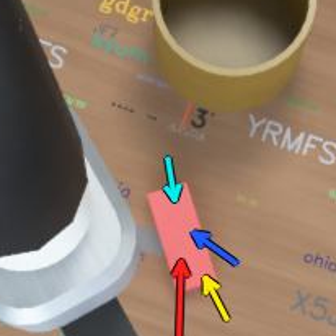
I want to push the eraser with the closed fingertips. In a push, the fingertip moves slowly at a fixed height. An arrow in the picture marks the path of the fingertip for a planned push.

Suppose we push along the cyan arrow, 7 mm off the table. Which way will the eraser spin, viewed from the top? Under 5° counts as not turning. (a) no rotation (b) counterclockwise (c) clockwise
a
